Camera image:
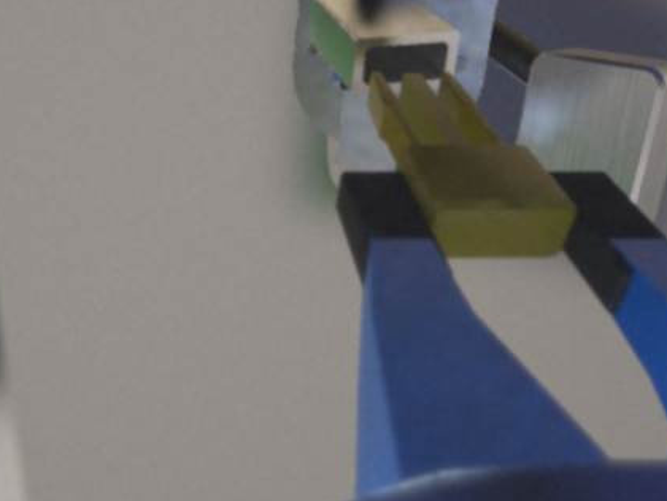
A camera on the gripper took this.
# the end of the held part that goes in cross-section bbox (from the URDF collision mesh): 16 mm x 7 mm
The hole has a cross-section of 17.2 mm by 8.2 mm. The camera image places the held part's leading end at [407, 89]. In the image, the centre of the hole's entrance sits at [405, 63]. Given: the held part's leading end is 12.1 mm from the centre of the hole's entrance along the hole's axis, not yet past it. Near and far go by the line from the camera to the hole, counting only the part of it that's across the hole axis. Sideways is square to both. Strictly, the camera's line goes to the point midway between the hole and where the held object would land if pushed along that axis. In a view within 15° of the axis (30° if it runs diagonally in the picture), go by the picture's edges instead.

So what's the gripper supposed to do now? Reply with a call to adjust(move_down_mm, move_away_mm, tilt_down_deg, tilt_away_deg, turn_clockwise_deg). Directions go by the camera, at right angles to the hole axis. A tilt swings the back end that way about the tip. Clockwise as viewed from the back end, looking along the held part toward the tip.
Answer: adjust(-3.0, 3.0, -6, 3, -2)

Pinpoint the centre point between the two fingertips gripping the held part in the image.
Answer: [468, 190]

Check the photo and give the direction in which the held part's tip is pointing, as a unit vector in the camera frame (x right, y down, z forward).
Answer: [0.01, -0.52, 0.85]

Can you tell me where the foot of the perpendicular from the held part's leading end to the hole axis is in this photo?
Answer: [430, 87]

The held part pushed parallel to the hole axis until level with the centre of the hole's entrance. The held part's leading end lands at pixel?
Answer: [384, 65]
